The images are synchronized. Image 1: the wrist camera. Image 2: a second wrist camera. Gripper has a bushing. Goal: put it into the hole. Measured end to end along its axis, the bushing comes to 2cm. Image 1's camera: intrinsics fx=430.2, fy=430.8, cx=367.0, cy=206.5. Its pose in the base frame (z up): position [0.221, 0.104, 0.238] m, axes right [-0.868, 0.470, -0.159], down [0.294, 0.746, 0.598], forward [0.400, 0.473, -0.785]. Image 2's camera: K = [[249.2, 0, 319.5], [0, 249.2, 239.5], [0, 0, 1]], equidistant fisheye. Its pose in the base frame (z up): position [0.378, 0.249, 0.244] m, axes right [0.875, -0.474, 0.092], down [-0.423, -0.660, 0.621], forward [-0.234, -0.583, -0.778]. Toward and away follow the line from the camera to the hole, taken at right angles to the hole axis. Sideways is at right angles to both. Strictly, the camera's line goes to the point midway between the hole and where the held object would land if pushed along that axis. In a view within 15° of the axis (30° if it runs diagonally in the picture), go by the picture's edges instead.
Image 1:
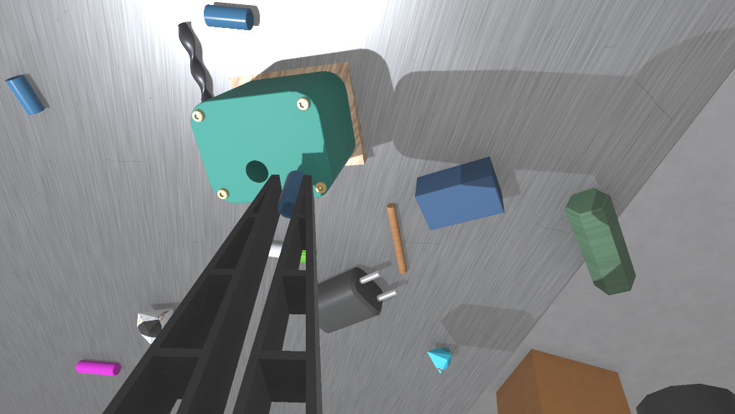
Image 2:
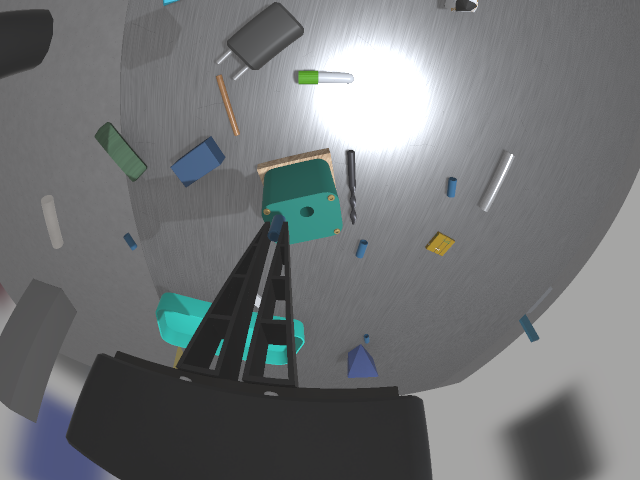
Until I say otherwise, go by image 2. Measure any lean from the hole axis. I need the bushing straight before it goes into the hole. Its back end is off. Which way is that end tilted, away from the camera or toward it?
Toward the camera.
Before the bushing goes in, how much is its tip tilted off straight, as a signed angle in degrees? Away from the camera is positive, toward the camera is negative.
+10.9°
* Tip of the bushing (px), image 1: (297, 179)
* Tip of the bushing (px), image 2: (279, 219)
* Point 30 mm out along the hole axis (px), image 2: (310, 242)
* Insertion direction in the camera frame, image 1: [0.19, -0.44, 0.88]
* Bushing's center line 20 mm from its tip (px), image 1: (289, 209)
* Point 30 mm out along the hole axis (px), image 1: (224, 201)
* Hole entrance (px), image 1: (256, 171)
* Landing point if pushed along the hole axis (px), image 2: (279, 214)
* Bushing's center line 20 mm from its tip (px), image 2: (274, 236)
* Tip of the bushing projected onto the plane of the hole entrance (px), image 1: (301, 175)
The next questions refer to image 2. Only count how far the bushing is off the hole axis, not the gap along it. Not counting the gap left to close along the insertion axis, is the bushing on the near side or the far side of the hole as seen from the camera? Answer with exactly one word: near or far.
far
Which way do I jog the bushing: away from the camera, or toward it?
toward
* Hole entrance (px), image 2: (306, 211)
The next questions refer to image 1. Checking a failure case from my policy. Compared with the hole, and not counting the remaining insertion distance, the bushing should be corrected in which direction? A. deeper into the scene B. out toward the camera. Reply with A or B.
A
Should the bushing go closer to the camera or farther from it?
Farther
